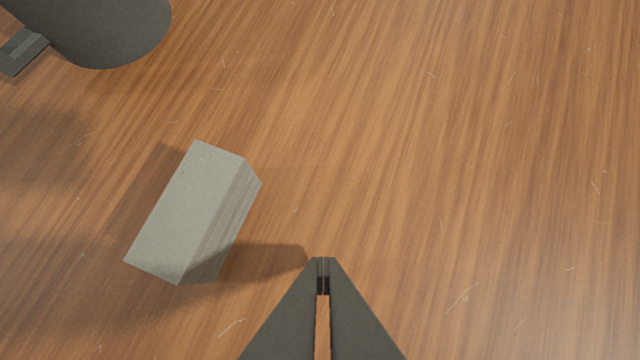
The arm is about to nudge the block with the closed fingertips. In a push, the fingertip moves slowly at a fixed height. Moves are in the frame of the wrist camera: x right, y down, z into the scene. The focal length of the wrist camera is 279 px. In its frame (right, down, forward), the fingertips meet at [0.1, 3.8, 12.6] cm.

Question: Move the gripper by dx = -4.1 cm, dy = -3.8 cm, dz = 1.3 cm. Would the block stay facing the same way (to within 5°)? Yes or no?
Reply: No
